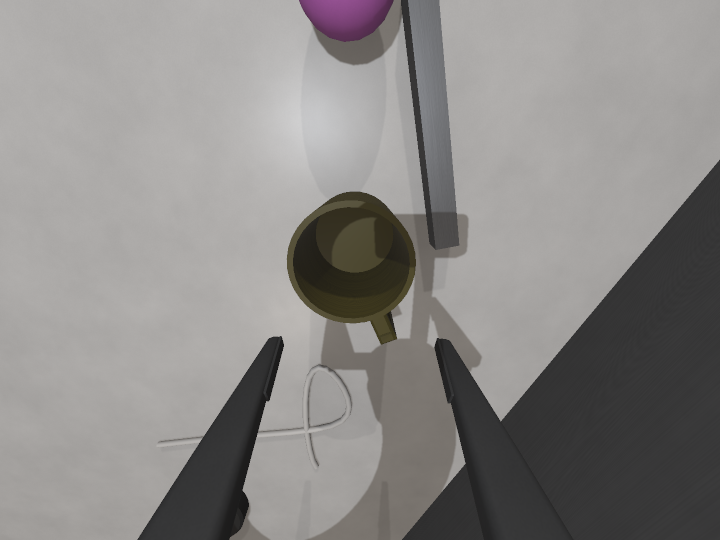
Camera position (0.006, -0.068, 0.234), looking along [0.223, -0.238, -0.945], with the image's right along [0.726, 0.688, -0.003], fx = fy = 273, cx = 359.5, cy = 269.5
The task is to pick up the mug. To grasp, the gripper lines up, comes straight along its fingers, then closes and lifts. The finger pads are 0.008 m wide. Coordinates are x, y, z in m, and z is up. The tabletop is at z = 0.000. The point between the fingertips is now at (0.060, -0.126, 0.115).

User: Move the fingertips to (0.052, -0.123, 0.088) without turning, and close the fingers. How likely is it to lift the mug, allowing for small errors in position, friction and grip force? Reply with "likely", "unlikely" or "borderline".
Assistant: unlikely

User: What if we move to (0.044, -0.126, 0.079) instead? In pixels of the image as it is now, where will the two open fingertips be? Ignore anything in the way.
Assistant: (279, 292) and (404, 294)

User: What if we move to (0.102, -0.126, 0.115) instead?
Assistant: (344, 386) and (486, 388)

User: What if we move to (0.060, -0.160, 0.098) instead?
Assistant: (255, 359) and (384, 361)

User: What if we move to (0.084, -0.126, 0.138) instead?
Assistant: (312, 402) and (484, 404)
